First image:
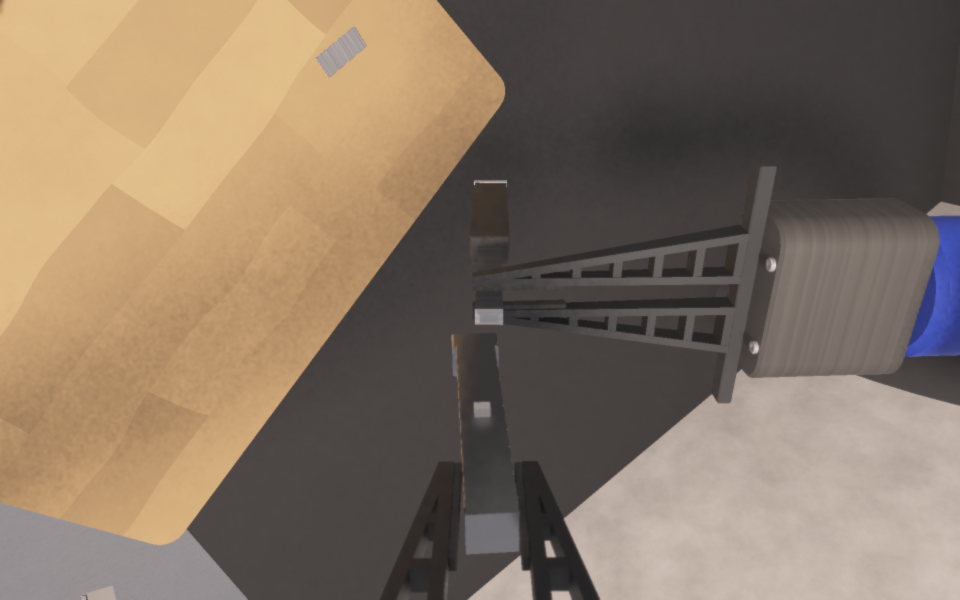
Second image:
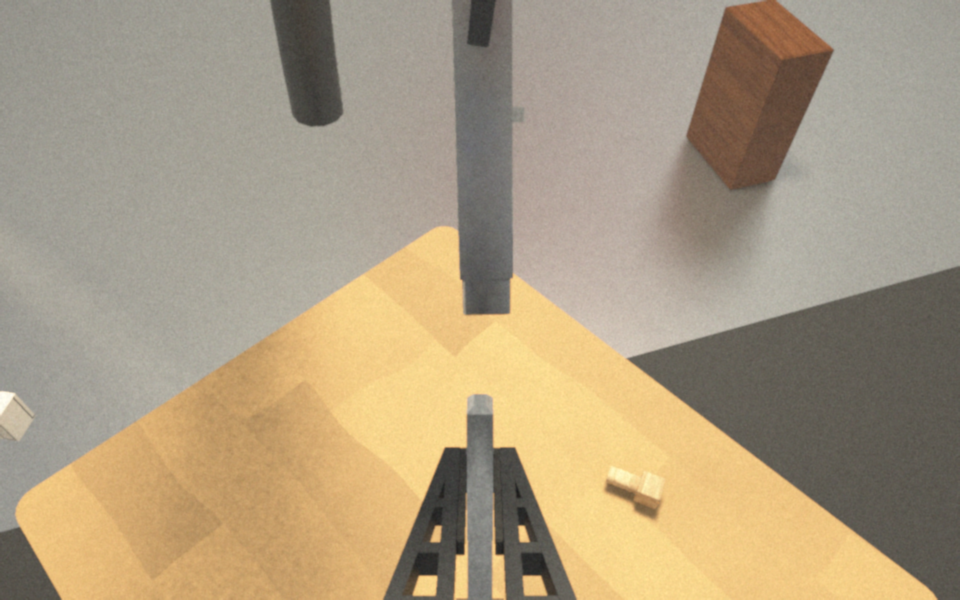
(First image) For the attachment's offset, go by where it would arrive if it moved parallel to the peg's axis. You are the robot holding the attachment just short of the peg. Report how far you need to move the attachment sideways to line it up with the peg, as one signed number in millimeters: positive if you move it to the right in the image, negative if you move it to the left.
+4.7 mm
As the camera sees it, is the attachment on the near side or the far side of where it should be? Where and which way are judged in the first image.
the near side
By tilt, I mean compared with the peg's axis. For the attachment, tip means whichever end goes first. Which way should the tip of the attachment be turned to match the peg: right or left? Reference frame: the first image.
Right
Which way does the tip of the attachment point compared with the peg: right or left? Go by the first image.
Left
